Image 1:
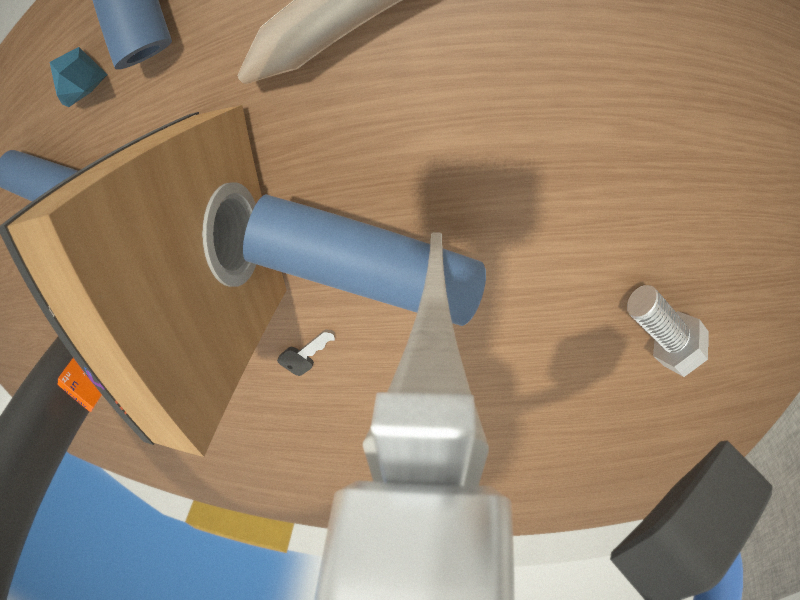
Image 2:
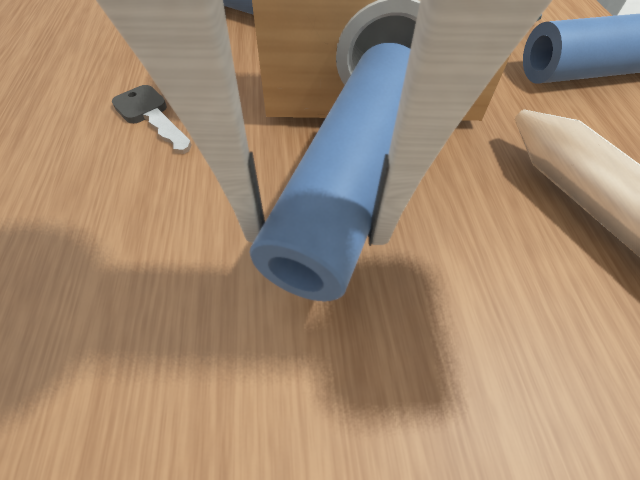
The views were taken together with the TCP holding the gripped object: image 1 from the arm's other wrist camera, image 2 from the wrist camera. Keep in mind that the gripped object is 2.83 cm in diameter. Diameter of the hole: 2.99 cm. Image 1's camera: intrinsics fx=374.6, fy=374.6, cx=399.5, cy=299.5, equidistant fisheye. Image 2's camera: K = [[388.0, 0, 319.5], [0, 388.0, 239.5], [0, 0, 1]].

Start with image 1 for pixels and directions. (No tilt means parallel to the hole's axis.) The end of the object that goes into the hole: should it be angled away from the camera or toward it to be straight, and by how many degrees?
Away from the camera, 12°
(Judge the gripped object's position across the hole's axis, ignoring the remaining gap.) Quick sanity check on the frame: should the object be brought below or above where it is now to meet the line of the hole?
Below
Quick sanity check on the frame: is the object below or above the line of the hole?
Above
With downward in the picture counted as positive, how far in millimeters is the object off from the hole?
-2.2 mm
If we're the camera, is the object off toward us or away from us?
away from us
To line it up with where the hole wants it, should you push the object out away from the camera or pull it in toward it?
Pull in
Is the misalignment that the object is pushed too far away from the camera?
Yes
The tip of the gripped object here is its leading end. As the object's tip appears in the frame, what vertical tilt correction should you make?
Tip tilted down
